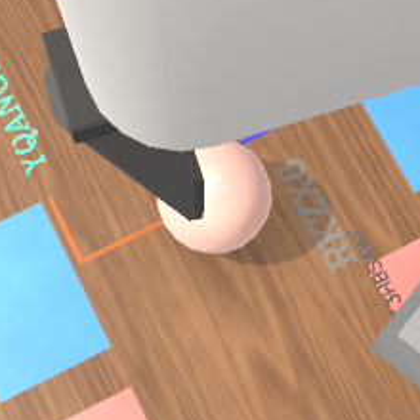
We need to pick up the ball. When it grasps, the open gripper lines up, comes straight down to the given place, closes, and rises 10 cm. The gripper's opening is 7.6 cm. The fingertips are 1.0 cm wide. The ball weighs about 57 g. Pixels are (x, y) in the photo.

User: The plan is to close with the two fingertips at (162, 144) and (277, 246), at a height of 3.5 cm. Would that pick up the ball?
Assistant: Yes
